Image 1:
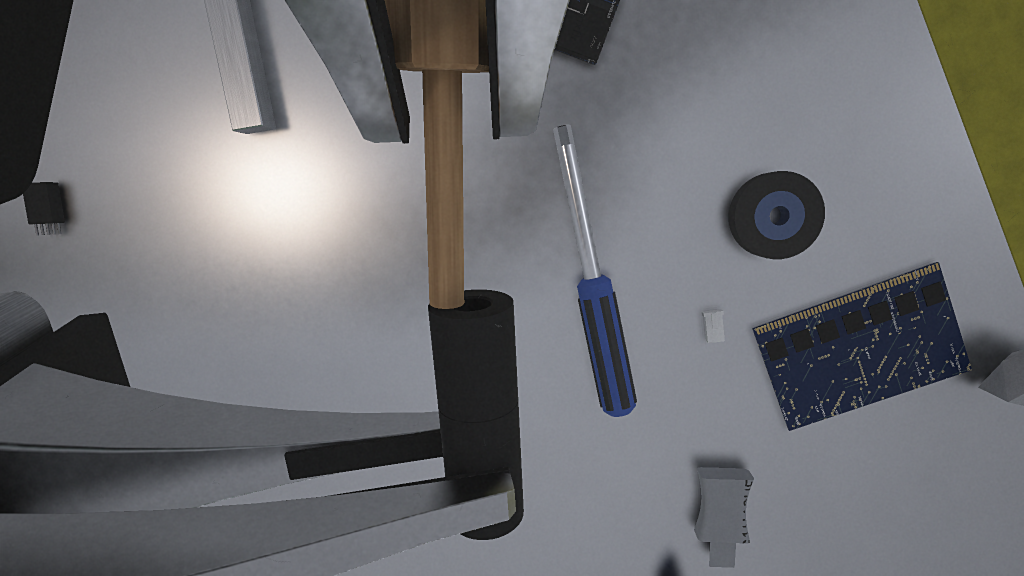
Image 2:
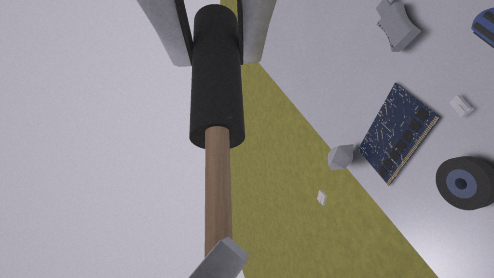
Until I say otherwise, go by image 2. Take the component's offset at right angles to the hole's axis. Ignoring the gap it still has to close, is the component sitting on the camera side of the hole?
Yes

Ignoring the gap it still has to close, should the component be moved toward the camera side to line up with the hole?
No

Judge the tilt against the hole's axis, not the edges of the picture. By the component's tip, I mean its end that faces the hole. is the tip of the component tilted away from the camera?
no
